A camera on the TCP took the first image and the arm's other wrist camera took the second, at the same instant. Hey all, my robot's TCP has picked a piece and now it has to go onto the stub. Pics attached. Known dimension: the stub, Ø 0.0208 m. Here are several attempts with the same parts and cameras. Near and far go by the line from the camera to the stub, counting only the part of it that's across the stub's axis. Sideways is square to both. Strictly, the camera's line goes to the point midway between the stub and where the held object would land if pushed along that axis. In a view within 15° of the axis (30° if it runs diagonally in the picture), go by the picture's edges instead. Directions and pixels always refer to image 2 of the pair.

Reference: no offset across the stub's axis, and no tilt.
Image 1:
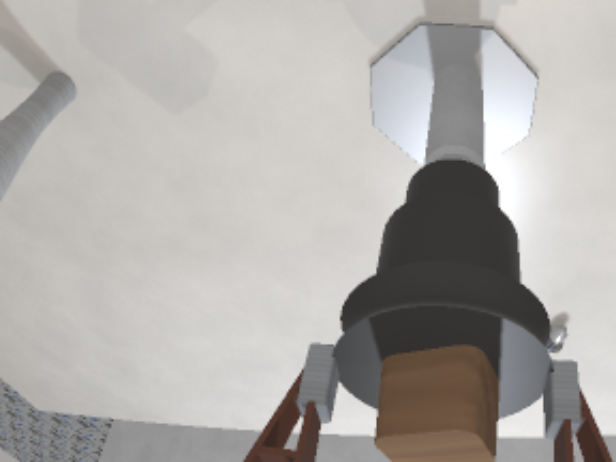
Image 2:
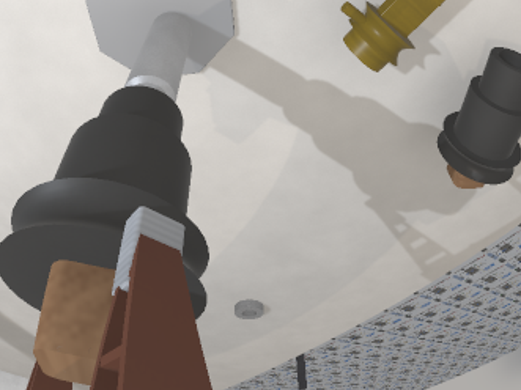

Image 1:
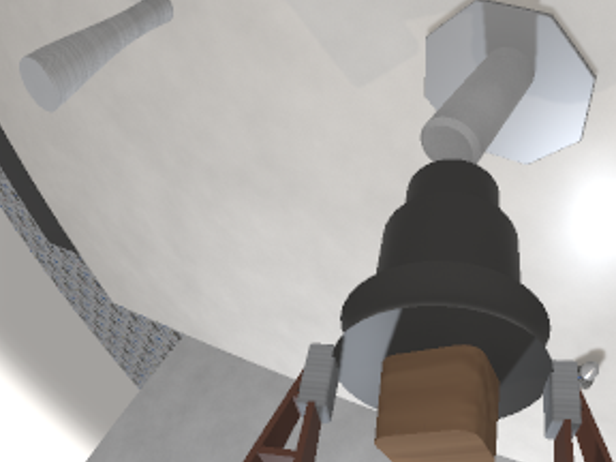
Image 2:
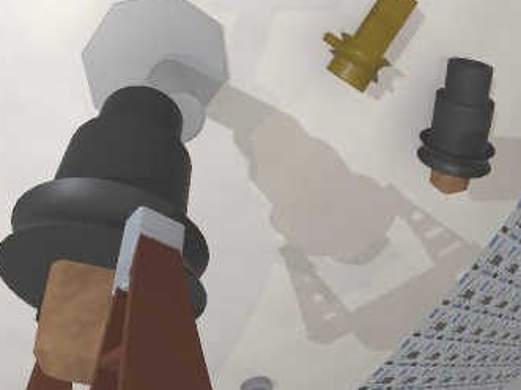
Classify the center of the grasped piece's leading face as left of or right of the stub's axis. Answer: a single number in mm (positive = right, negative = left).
-13.3

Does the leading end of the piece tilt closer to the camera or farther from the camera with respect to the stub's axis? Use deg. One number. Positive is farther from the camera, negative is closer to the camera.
-16.4

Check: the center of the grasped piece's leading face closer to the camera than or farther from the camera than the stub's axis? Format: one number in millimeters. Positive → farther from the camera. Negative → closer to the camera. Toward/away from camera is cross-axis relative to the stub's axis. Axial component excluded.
-4.4

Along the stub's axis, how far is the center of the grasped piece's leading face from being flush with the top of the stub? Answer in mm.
6.3 mm

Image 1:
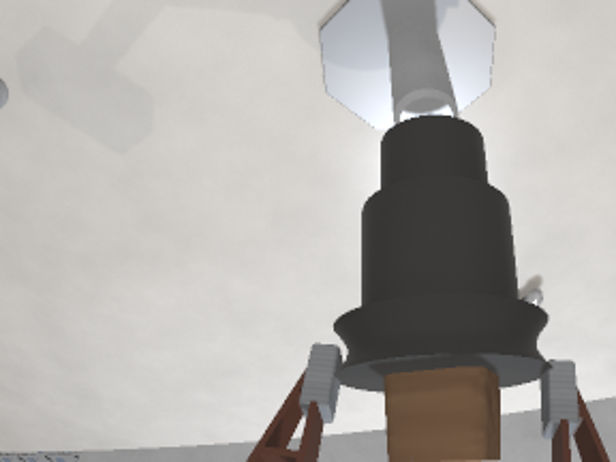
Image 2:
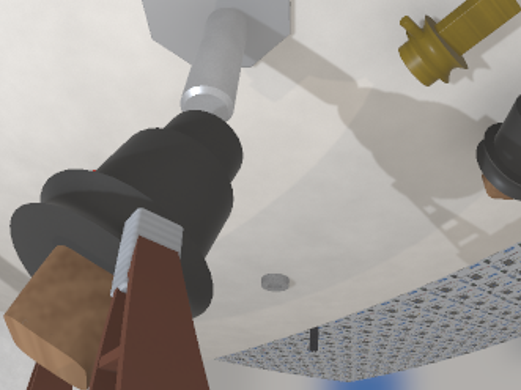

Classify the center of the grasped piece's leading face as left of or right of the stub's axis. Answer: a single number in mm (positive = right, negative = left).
2.1

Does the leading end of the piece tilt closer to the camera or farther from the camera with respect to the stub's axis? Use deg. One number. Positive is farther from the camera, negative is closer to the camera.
11.3

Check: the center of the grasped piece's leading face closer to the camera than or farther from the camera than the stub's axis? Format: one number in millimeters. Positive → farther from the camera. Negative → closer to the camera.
1.1

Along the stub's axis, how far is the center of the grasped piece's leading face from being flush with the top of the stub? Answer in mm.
17.7 mm

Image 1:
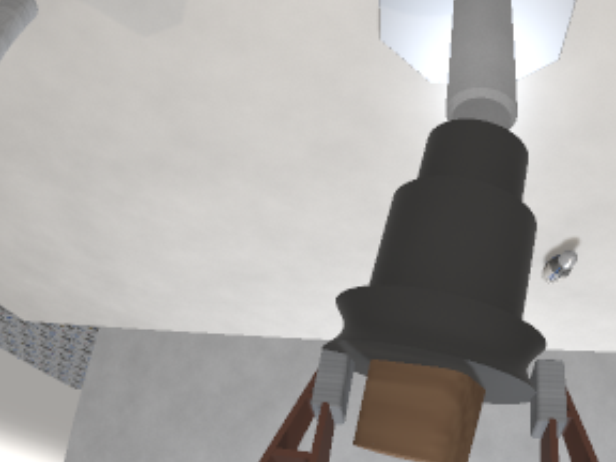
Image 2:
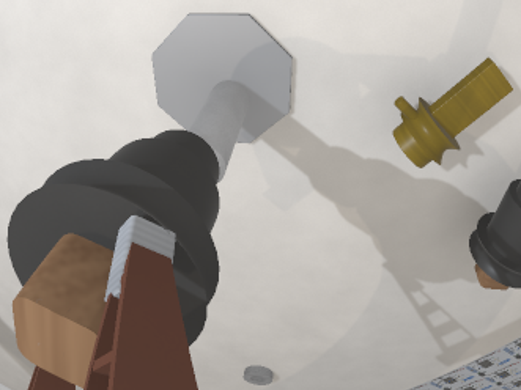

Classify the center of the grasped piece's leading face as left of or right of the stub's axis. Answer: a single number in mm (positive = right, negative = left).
-6.4

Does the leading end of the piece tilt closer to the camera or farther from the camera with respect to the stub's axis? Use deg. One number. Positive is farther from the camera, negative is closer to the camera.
9.1

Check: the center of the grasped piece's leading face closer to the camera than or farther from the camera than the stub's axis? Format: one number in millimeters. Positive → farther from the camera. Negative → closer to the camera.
-2.3

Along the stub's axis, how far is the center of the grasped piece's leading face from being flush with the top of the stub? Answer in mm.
6.5 mm

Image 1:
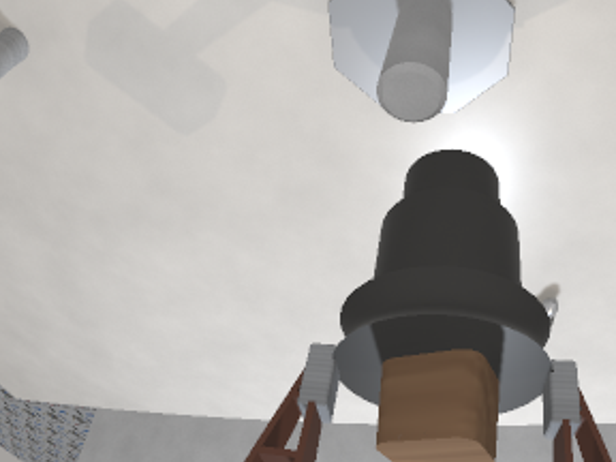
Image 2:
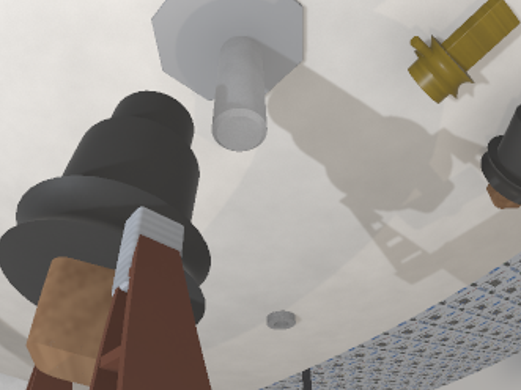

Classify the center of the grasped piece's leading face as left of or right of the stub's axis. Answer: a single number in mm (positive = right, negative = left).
-31.4

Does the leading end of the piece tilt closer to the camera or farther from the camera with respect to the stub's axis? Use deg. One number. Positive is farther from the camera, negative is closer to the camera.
1.4

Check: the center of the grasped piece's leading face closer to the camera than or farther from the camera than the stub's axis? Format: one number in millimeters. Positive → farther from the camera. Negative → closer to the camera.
-2.4

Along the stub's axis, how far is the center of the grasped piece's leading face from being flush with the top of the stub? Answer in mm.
5.1 mm
